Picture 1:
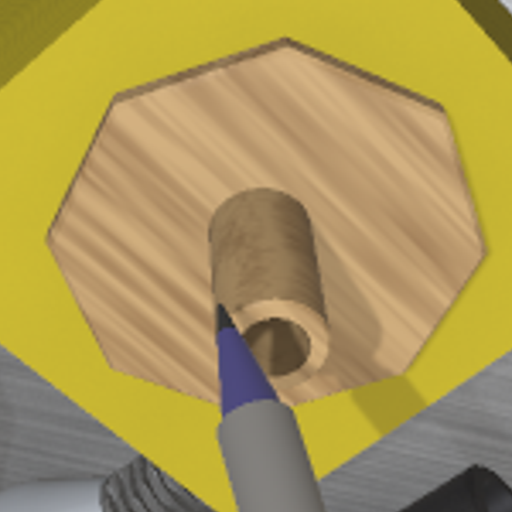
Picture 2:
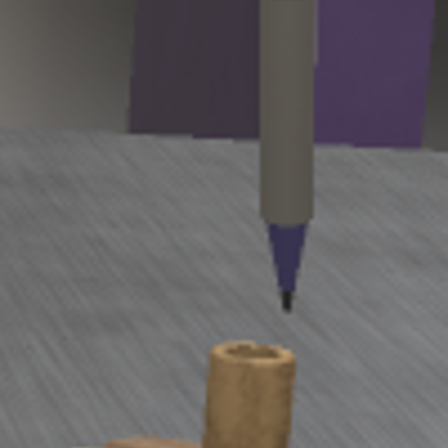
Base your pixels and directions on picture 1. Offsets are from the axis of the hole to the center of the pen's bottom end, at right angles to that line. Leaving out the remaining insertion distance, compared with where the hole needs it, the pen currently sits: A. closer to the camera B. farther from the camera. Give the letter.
A

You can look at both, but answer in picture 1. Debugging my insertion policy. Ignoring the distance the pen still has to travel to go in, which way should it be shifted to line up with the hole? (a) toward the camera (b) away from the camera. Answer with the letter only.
b

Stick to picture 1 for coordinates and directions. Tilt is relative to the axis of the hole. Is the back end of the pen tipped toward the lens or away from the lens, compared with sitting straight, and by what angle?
Away from the lens, 12°

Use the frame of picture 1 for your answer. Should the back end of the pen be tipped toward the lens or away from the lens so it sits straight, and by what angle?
Toward the lens, 12°

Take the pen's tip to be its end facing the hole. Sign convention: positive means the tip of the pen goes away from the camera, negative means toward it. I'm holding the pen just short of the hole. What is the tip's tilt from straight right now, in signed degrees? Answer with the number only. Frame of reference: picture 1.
-12

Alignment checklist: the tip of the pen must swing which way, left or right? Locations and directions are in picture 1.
right

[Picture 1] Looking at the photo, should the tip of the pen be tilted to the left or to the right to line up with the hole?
To the right.

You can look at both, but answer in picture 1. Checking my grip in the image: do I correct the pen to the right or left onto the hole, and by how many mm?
Right, 5.7 mm

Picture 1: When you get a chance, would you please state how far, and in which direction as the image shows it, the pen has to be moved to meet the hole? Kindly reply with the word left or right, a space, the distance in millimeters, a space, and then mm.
right 5.7 mm

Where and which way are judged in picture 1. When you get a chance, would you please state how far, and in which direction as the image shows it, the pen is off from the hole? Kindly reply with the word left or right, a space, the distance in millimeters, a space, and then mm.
left 5.7 mm
